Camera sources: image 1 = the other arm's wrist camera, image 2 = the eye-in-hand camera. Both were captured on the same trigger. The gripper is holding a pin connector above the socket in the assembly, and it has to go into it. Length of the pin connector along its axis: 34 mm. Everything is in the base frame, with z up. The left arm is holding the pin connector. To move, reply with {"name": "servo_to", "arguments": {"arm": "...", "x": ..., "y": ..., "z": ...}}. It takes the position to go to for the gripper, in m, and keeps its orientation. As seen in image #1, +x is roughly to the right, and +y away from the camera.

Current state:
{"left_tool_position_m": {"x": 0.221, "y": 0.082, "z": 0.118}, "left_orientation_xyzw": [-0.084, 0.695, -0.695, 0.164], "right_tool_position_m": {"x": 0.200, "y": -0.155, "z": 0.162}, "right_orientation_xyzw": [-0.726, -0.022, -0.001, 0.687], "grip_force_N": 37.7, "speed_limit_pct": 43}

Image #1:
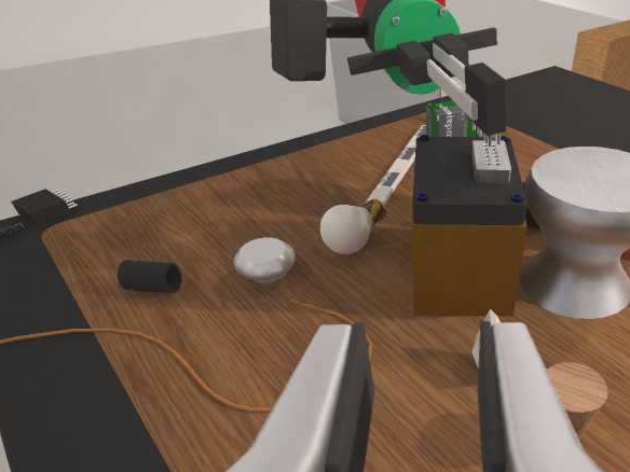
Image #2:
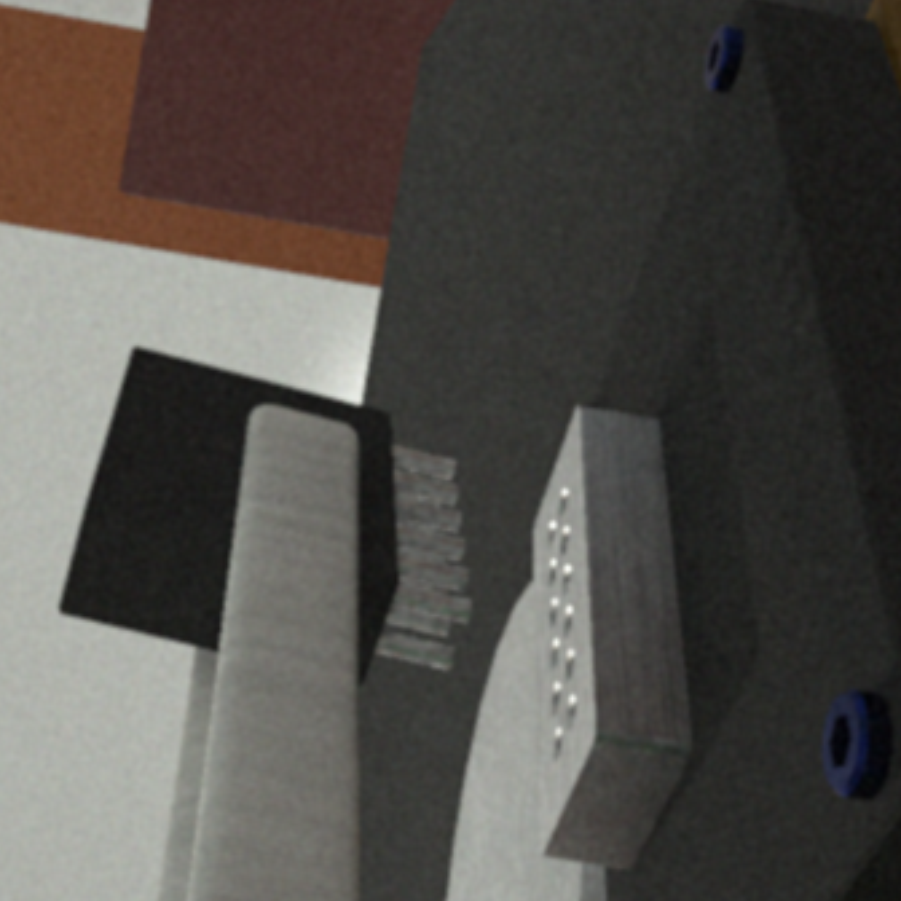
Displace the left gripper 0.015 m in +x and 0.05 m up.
{"name": "servo_to", "arguments": {"arm": "left", "x": 0.236, "y": 0.082, "z": 0.168}}
